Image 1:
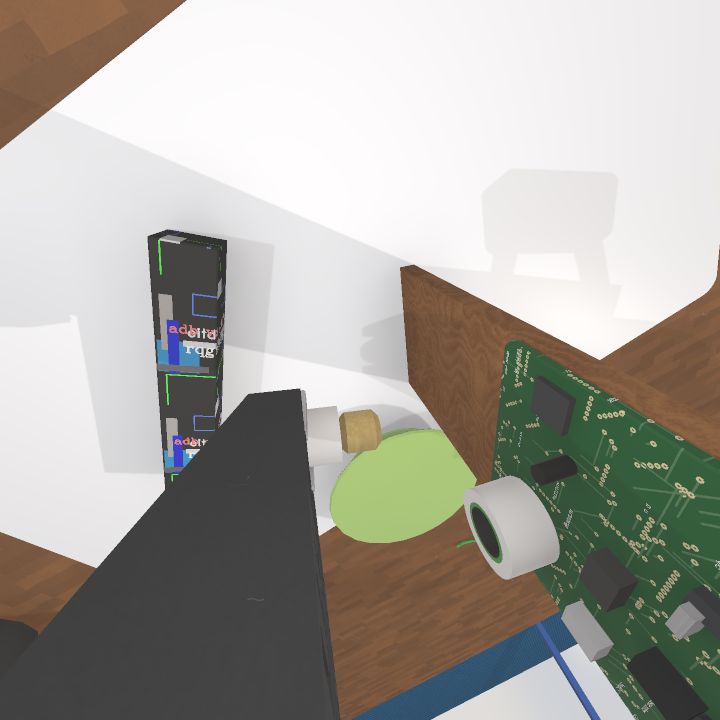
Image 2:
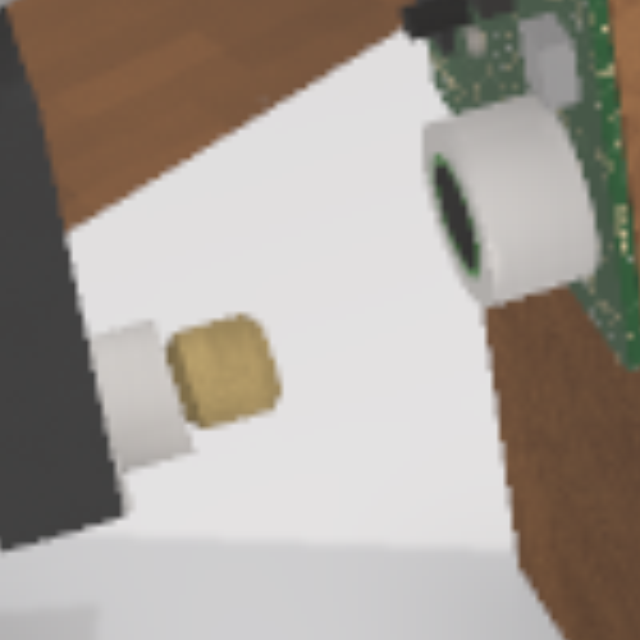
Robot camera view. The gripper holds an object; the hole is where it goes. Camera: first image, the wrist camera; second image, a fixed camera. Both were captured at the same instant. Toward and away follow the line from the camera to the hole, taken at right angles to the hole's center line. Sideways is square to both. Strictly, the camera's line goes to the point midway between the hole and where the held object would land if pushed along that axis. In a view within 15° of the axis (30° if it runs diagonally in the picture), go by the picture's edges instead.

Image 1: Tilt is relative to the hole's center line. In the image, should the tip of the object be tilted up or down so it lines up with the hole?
up
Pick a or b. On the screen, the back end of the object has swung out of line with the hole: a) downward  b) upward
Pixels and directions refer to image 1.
b
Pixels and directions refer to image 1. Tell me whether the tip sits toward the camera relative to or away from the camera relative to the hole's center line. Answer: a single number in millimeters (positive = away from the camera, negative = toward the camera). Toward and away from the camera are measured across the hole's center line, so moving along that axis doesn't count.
0.6
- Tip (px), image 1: (378,428)
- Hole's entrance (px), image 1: (484,531)
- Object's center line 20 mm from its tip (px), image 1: (322,435)
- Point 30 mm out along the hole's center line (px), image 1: (394,562)
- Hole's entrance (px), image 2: (456,216)
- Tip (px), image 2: (271,357)
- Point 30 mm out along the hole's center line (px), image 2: (241,280)
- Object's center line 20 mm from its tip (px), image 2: (131,397)
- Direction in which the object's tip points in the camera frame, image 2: [0.93, -0.29, 0.20]
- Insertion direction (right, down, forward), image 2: [0.89, -0.31, 0.34]
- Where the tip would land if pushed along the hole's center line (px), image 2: (424,310)
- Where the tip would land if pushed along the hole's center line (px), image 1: (437,411)
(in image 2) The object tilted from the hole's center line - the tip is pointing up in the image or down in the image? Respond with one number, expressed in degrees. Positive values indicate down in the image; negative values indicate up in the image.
1.1
